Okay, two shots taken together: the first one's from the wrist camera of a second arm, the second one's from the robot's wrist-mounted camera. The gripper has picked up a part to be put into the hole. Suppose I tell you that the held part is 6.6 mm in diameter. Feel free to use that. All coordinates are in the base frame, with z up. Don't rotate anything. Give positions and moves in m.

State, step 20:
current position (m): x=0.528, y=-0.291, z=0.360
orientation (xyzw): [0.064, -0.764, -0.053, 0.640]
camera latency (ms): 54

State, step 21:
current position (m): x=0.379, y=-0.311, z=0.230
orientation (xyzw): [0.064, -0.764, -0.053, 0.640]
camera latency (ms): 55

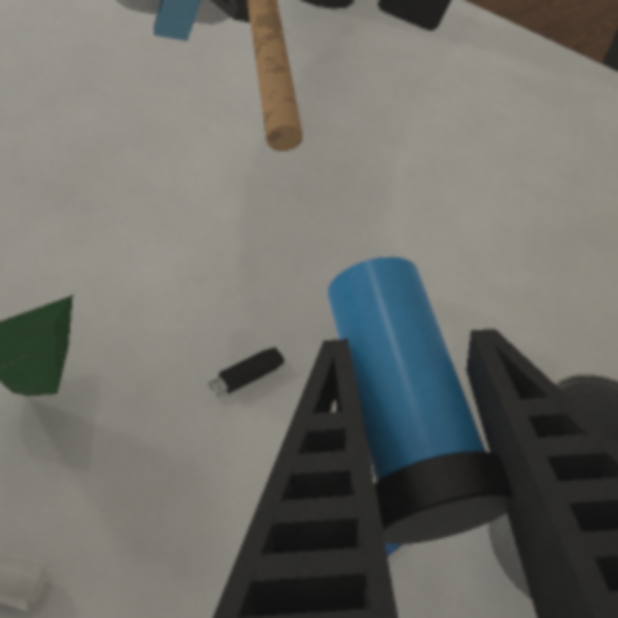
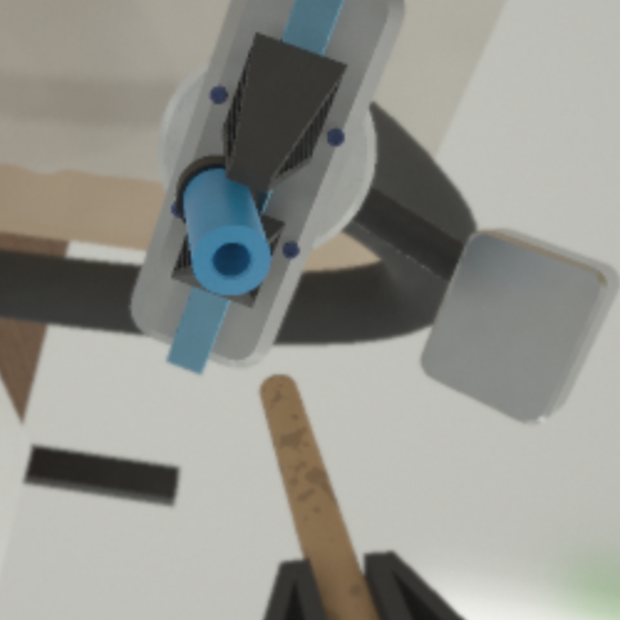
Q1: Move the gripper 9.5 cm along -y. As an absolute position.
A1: x=0.379, y=-0.406, z=0.230
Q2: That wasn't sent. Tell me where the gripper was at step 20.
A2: x=0.528, y=-0.291, z=0.360
